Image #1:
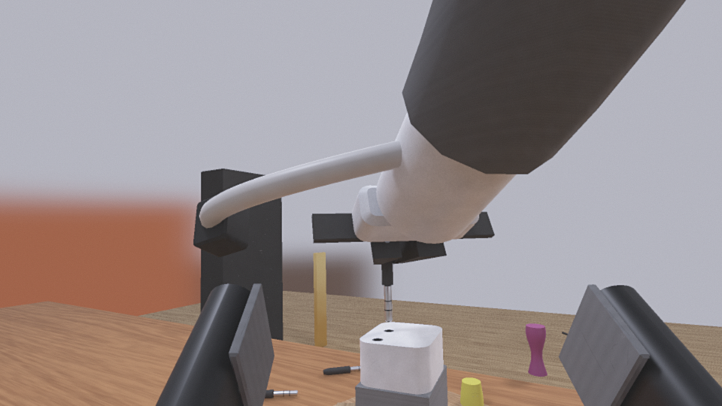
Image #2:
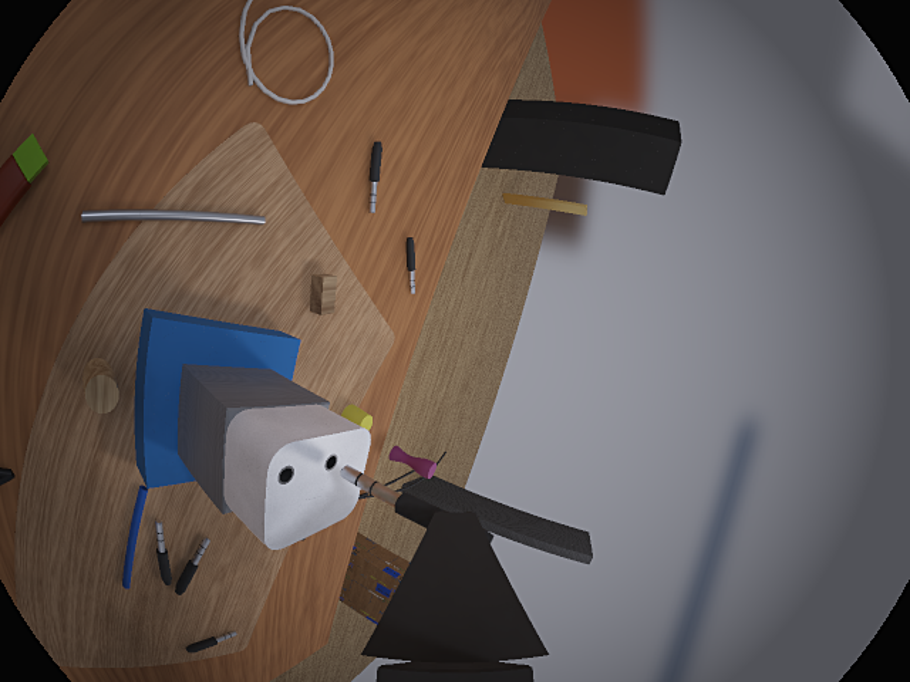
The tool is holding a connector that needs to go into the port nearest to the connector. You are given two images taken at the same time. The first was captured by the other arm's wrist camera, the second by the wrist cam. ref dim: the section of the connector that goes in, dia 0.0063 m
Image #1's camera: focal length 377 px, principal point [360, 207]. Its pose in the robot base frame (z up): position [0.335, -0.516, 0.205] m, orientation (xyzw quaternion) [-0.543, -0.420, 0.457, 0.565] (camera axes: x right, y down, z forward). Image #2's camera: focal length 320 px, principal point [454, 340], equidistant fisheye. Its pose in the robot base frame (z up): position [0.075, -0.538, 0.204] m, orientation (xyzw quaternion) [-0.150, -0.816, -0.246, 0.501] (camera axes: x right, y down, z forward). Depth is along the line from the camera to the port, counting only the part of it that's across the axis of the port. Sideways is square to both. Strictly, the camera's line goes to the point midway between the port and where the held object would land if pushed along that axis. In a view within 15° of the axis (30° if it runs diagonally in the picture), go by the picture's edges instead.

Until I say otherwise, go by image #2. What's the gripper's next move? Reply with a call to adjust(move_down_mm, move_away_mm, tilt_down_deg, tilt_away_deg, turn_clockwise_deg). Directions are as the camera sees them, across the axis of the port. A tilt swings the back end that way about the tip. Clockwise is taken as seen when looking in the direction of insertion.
adjust(0.0, 0.0, 0, 0, 0)
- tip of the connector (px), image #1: [388, 321]
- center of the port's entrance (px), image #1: [388, 330]
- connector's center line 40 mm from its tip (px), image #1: [387, 272]
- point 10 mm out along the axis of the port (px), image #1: [388, 318]
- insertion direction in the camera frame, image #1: [0.02, 1.00, -0.06]
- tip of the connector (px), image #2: [343, 470]
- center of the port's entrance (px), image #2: [331, 462]
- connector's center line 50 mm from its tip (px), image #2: [446, 524]
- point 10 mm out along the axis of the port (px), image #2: [347, 472]
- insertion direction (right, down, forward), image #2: [-0.89, -0.25, 0.38]
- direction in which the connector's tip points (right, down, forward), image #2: [-0.89, -0.25, 0.38]
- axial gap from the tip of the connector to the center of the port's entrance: 7.7 mm
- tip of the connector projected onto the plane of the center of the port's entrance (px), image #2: [331, 462]
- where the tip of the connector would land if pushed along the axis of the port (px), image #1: [388, 330]
